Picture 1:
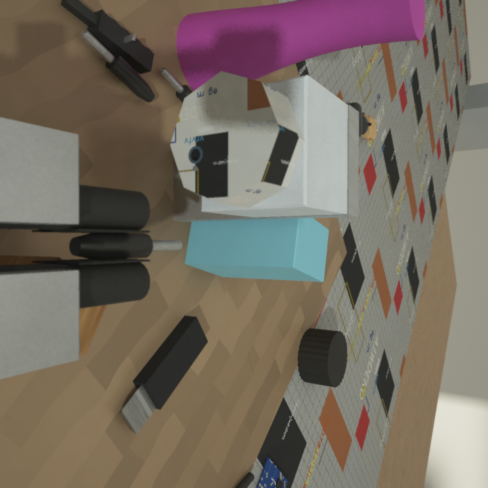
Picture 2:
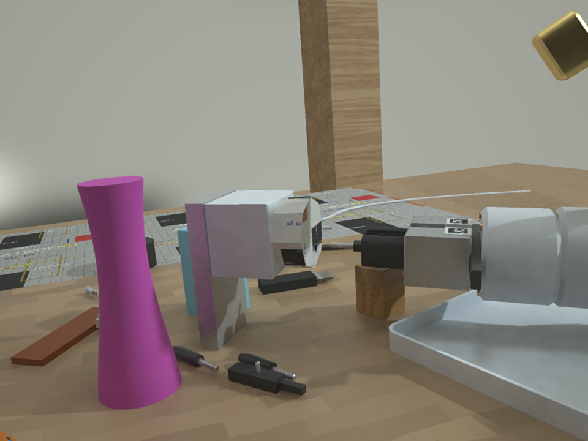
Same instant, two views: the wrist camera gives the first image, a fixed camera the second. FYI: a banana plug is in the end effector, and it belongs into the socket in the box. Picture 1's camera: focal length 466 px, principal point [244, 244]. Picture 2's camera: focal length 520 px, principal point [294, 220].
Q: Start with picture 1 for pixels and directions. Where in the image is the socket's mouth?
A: [195, 154]

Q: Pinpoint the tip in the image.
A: [179, 245]

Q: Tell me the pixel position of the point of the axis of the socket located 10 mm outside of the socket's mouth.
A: [177, 150]

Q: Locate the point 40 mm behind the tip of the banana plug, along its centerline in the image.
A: [91, 246]

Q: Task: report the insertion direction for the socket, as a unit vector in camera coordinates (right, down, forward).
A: [0.53, 0.01, 0.85]

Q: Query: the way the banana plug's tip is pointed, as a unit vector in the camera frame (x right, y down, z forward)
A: [0.56, -0.01, 0.83]

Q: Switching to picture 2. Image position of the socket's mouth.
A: [315, 247]

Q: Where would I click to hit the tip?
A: [330, 244]

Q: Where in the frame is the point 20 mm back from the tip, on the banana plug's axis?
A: [357, 246]

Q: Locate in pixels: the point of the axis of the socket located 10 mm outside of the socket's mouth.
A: [330, 248]

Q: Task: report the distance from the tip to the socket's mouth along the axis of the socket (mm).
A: 0.2 mm

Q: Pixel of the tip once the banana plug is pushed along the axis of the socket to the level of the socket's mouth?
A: [329, 244]

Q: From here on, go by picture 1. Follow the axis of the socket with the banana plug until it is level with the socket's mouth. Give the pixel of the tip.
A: [179, 245]

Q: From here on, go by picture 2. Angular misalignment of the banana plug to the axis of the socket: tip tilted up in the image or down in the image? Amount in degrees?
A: Up, 2°

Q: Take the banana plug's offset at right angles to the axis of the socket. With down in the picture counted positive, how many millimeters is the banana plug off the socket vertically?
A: -2.4 mm

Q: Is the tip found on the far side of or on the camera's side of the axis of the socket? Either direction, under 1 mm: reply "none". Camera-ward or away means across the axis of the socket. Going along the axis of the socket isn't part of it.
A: Far side

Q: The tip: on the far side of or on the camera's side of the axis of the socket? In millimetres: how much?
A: Far side, 34.2 mm

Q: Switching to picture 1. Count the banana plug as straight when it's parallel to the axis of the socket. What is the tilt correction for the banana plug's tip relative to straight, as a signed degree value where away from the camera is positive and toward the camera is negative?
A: +2°

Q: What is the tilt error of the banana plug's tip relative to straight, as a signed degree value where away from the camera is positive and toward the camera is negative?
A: -2°
